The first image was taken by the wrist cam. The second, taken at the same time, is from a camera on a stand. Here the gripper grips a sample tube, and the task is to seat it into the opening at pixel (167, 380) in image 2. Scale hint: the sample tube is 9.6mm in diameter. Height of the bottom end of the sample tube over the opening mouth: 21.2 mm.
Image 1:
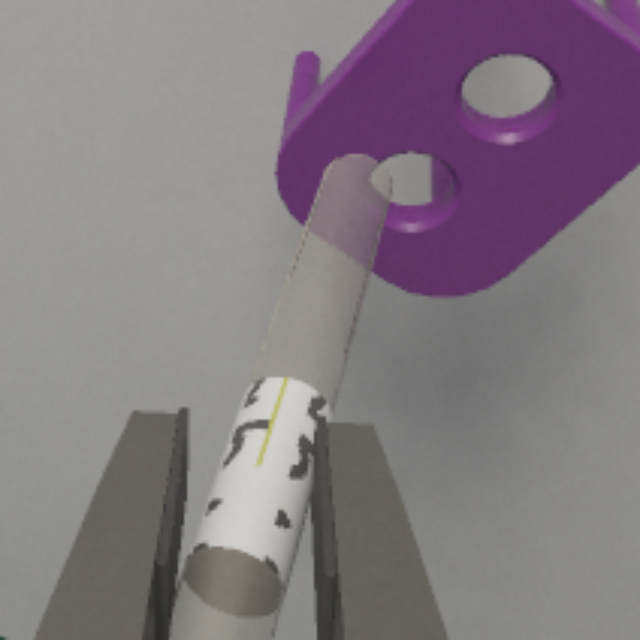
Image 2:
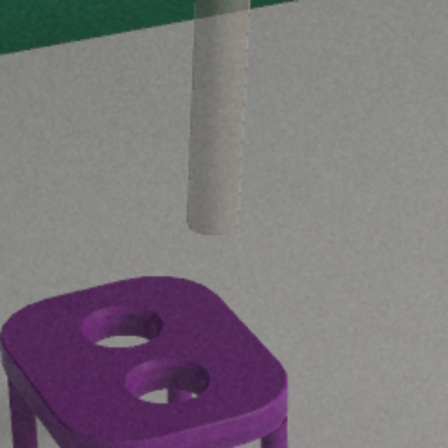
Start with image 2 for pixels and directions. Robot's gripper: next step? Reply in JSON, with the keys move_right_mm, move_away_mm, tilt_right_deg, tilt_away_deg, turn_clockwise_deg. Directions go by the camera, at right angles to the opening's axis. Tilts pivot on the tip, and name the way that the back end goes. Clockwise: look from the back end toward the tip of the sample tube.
{"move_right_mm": -9.2, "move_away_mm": -18.8, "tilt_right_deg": -4, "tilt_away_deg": -6, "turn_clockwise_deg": 0}
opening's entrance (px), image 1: (507, 98)
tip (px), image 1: (358, 180)
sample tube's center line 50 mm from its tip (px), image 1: (280, 431)
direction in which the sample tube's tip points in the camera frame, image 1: [0.31, -0.55, 0.77]
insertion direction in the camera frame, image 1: [0.19, -0.57, 0.80]
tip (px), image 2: (212, 226)
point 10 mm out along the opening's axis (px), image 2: (165, 333)
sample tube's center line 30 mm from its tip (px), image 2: (219, 70)
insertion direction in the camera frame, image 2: [0.05, 0.84, 0.54]
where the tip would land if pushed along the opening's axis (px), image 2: (215, 326)
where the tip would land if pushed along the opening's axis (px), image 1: (364, 104)
